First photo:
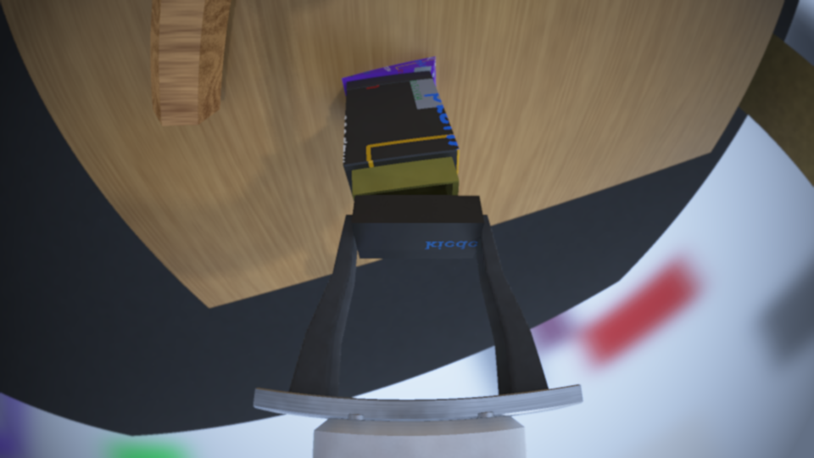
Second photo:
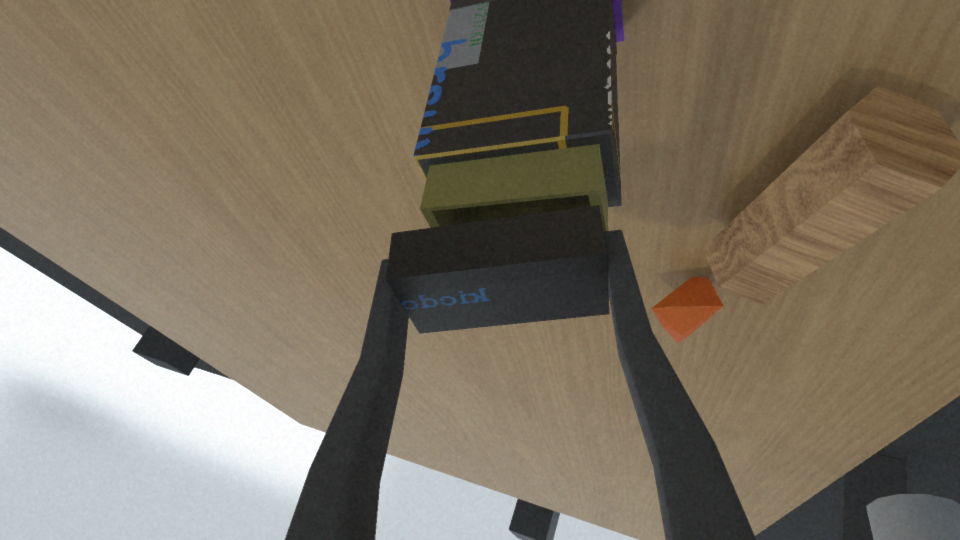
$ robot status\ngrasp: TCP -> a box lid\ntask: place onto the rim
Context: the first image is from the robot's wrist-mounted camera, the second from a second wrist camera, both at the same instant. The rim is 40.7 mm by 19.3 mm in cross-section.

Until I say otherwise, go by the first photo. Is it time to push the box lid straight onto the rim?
Not yet. Swing the box lid's tail end 7° right, pivoting on its leading end. Turn it 4° counterclockwise, as seen from its tail end. Shift the box lid 2.8 mm left. Then push it straight on.
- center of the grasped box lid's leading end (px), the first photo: (416, 214)
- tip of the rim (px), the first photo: (407, 203)
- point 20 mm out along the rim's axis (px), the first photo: (414, 245)
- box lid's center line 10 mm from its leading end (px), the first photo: (417, 236)
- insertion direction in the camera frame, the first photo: [-0.11, -0.80, 0.59]
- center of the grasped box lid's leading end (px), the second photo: (501, 251)
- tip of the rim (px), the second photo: (515, 226)
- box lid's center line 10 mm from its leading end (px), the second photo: (502, 287)
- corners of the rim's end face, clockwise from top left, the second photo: (419, 208), (599, 189), (608, 244), (447, 256)
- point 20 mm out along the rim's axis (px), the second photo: (507, 300)
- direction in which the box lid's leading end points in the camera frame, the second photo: [0.00, -0.81, 0.58]
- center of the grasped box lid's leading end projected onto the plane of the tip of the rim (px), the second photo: (504, 229)
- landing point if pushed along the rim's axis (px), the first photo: (414, 202)
